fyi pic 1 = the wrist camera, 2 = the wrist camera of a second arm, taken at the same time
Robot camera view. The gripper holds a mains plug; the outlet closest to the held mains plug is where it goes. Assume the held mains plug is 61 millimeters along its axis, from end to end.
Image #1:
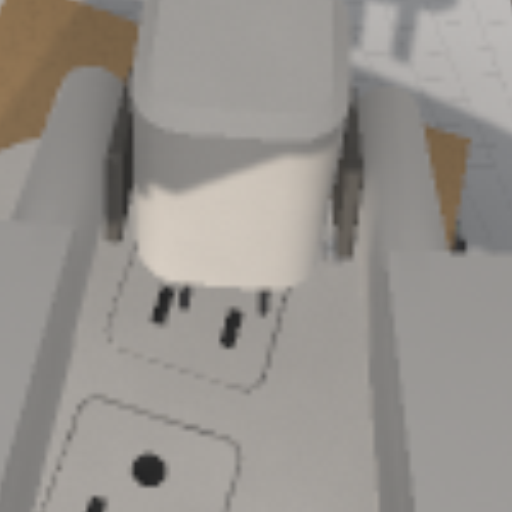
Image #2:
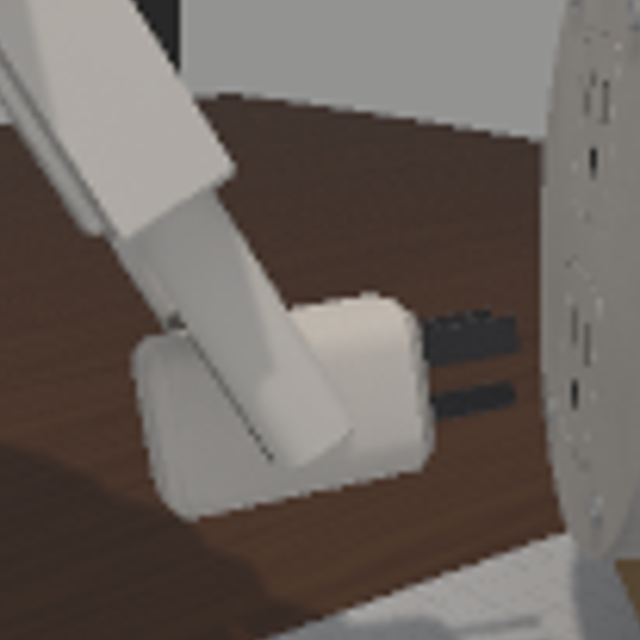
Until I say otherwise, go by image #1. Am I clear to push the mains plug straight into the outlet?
No. Tilt the mains plug's back end 11 degrees to the right and 10 degrees toward the bottom of the picture, pivoting on its tip. Turn it 10 degrees clockwise, as seen from its back end. Shift the mains plug 1.0 mm to the left. Then push it straight in.
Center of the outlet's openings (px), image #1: (205, 291)
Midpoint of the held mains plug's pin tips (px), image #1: (226, 271)
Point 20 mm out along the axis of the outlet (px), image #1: (232, 254)
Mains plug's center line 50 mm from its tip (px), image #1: (240, 92)
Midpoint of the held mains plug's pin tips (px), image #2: (507, 359)
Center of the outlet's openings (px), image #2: (577, 361)
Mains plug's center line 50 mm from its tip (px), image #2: (218, 415)
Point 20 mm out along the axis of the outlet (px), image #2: (460, 360)
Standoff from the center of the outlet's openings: 12.0 mm
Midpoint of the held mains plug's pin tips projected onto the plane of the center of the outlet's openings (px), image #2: (576, 360)
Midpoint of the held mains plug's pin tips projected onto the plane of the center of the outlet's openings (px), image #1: (210, 293)
